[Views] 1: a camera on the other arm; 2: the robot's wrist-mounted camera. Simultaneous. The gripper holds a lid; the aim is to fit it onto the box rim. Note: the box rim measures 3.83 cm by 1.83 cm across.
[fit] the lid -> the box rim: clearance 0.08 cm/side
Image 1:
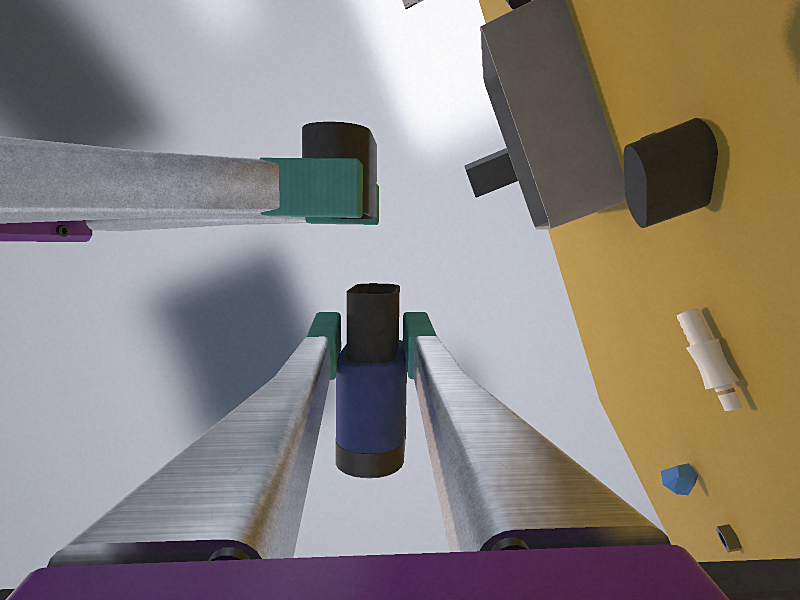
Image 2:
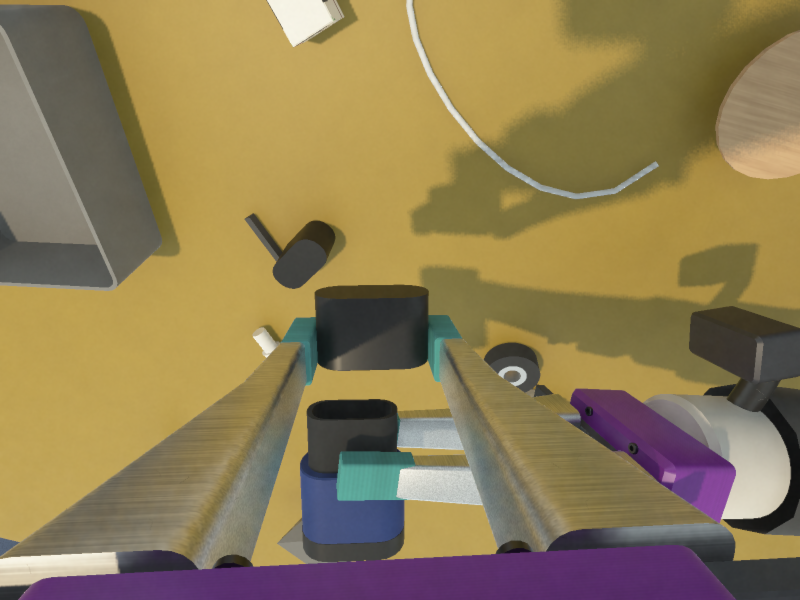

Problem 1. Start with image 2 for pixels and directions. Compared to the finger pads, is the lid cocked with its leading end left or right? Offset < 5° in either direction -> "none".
none
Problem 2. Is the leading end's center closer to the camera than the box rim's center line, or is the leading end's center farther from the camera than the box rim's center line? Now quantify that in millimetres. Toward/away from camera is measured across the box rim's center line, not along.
Closer, 11 mm
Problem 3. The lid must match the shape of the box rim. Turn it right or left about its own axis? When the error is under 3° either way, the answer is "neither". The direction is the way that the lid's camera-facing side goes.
neither
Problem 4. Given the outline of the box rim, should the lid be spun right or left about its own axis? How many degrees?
0°
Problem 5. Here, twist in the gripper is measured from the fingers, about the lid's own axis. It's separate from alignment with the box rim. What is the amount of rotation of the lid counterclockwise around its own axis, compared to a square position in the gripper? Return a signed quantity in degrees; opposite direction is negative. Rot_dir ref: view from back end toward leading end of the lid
0
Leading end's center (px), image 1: (342, 215)
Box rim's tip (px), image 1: (374, 288)
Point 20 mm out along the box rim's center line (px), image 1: (375, 235)
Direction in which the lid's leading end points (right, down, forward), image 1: [-0.02, 0.99, 0.13]
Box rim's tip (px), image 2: (352, 409)
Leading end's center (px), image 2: (373, 359)
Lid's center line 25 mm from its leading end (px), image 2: (372, 296)
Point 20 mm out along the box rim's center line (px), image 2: (351, 365)
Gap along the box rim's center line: 27 mm
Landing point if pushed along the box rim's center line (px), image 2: (373, 422)
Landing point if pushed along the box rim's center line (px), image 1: (342, 290)
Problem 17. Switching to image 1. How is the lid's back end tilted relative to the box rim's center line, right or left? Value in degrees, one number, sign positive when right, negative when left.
0
